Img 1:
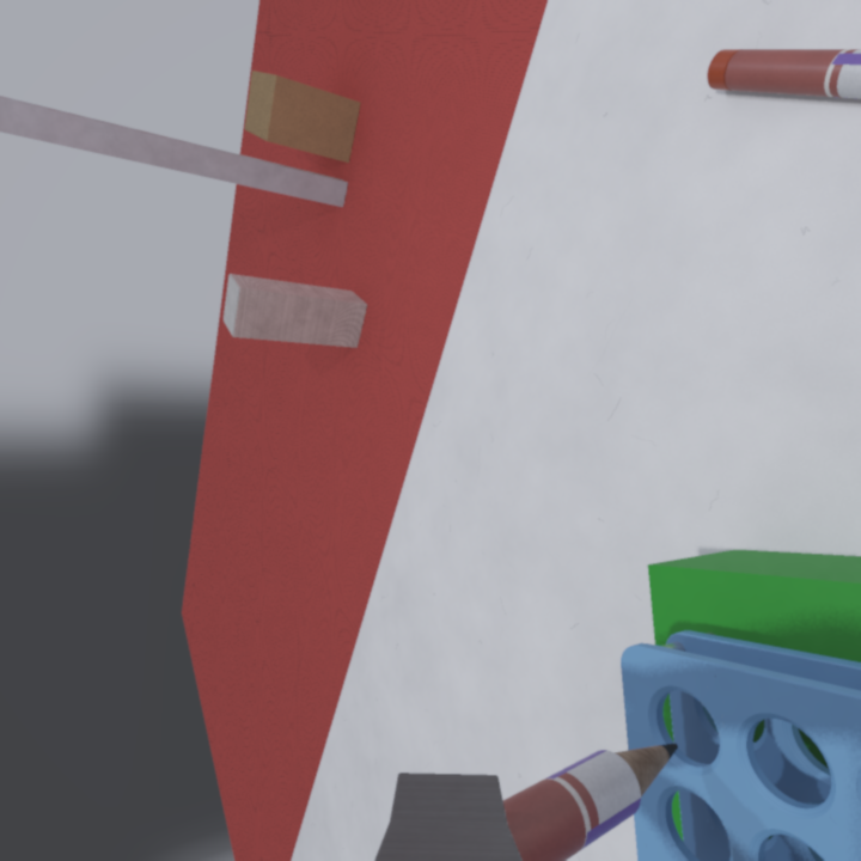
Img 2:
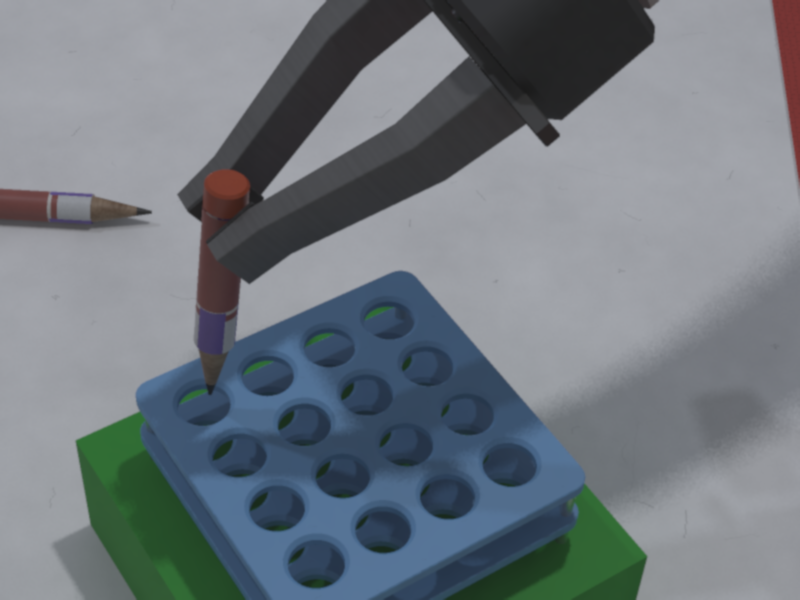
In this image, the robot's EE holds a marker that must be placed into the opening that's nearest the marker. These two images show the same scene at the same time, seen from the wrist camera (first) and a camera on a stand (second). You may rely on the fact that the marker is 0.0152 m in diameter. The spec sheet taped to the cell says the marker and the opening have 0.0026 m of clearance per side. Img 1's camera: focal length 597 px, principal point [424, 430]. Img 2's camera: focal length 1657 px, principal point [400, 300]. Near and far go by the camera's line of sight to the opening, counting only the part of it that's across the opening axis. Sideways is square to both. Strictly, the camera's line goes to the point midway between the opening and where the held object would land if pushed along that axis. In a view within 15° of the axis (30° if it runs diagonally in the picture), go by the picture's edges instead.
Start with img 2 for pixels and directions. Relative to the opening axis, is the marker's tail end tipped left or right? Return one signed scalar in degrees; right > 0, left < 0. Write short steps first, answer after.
Leading end at [210, 393]
50 mm back along its center line: [217, 299]
If it were straight, that would be at [203, 305]
The difference has a component of 15.0 px right
At about 2.83 px/mm, that's 15.0 / 2.83 = 5.3 mm
Its tail end leans asin(5.3 / 50) = 6° that way, so its leading end points left
=> 6
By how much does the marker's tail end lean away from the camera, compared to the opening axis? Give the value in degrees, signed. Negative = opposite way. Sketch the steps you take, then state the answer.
If it were straight, the marker would be seen about 39° from end-on
It's seen about 42° from end-on
Its tail end leans 42 - 39 = 3° farther from the camera, so its leading end points closer to the camera
=> 3
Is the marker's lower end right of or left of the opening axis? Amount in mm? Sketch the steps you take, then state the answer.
Leading end at [210, 393], opening at [203, 402]
Gap along the axis ≈ 6.3 mm
Pushed straight in, it lands at [210, 404]
Its miss has a component of 6.9 px right
Scale that way ≈ 2.65 px/mm
Offset = 6.9 / 2.65 = 2.6 mm
=> 2.6 mm right
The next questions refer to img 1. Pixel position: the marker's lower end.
[675, 745]
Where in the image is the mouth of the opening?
[682, 729]
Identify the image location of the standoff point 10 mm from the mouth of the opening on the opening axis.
[660, 738]
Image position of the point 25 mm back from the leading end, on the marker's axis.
[623, 776]
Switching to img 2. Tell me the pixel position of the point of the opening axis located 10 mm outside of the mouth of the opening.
[202, 385]
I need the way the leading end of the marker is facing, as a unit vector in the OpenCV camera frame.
[-0.13, 0.71, 0.69]
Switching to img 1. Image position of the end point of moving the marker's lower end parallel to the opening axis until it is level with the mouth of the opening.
[689, 739]
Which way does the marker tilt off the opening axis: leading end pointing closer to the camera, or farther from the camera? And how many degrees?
6° farther
